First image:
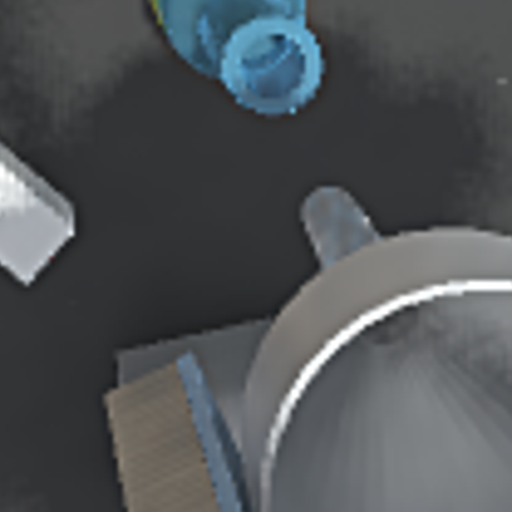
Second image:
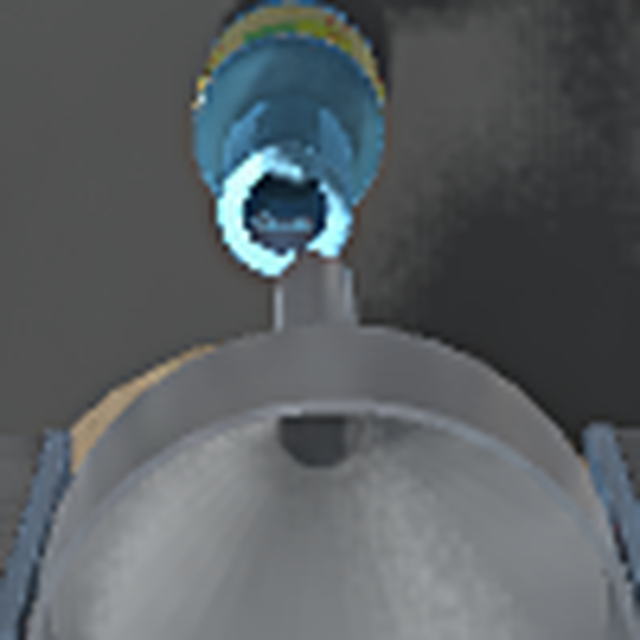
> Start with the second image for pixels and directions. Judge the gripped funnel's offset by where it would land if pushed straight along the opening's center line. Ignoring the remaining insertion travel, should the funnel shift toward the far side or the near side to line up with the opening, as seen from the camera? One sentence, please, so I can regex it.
It should shift toward the far side.
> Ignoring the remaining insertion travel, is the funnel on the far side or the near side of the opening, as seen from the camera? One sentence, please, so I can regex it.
It is on the near side.
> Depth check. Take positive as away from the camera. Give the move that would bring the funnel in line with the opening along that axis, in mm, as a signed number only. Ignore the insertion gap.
+6
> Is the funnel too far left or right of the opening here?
right
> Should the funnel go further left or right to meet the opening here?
left
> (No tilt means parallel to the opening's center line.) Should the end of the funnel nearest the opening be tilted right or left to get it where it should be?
right
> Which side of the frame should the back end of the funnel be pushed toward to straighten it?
Left
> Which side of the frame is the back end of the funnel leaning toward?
Right
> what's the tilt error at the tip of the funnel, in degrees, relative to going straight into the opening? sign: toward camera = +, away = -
+2.6°
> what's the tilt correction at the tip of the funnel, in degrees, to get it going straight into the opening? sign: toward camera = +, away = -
-2.6°
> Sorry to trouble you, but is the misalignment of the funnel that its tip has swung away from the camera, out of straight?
No
